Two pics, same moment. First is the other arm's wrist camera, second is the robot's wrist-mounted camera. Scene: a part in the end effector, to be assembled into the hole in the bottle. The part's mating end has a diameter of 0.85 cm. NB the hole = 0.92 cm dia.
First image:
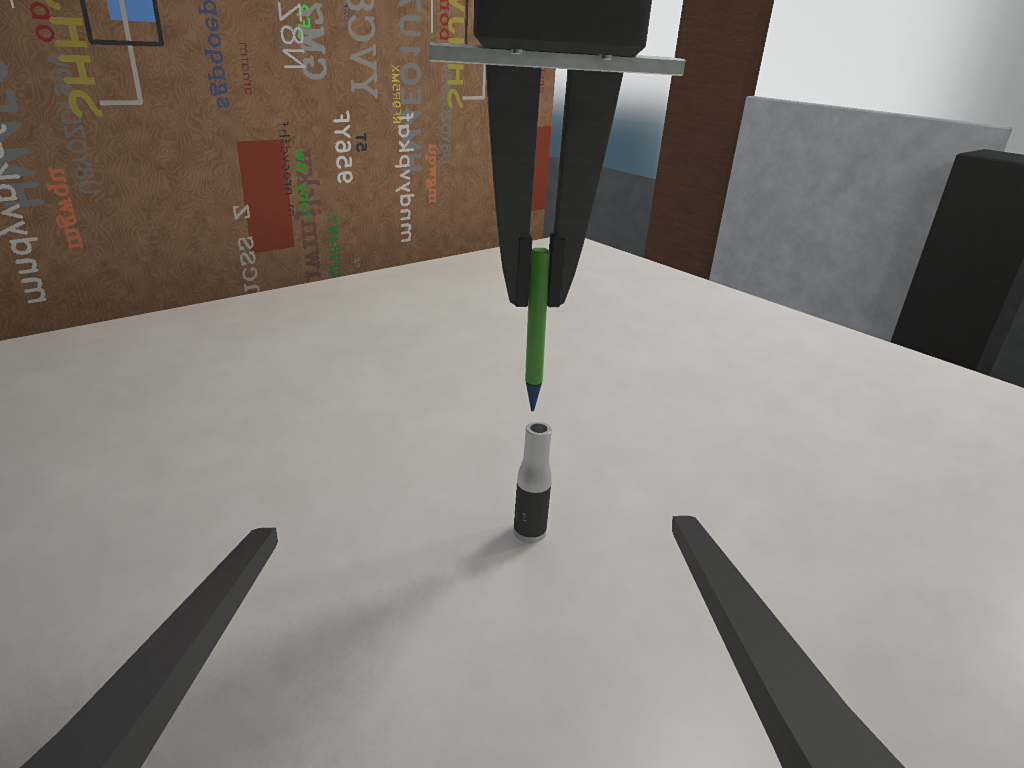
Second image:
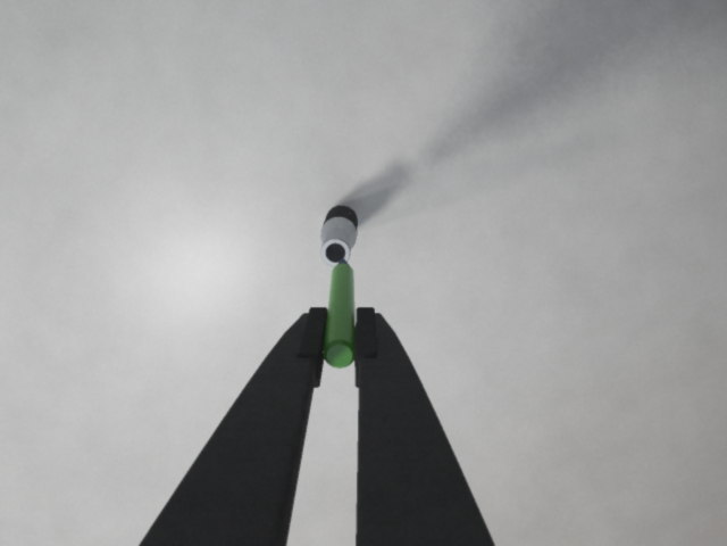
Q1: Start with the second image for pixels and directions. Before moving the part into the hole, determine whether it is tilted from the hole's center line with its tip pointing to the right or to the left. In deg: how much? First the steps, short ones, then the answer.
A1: Tip at (343, 260)
50 mm back along its center line: (341, 306)
If it were straight, that would be at (337, 303)
The difference has a component of 4.4 px to the right
At about 2.95 px/mm, that's 4.4 / 2.95 = 1.5 mm
Its back end leans asin(1.5 / 50) = 2° that way, so its tip points to the left
Final answer: Left, 2 degrees
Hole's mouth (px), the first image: (538, 428)
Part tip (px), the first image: (532, 410)
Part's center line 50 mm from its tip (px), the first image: (536, 319)
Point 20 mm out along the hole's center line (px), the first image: (541, 394)
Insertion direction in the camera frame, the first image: [-0.06, 0.88, 0.47]
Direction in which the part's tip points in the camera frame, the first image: [-0.03, 0.89, 0.45]
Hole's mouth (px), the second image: (335, 252)
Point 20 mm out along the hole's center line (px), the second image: (332, 266)
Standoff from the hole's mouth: 10.2 mm
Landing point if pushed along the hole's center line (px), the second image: (344, 253)
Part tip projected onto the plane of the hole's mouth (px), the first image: (531, 427)
